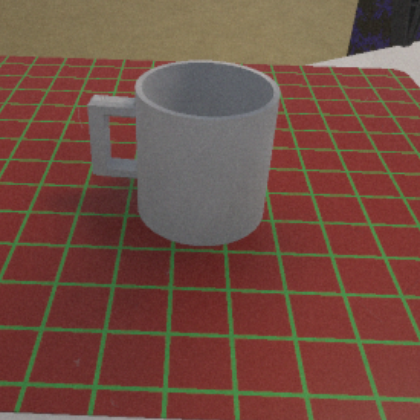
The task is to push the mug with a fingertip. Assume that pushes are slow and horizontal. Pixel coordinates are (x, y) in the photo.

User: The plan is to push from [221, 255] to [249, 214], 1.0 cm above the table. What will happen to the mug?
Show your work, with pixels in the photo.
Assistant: In the photo, it goes mostly up.
The center of mass is at [193, 158]. Projected to the push's height, it's at [191, 191].
The push's line passes right of the center of mass.
Pushing up, right of the center of mass, turns it counterclockwise.
Answer: It slides, and turns counterclockwise by about 20° (seen from above).
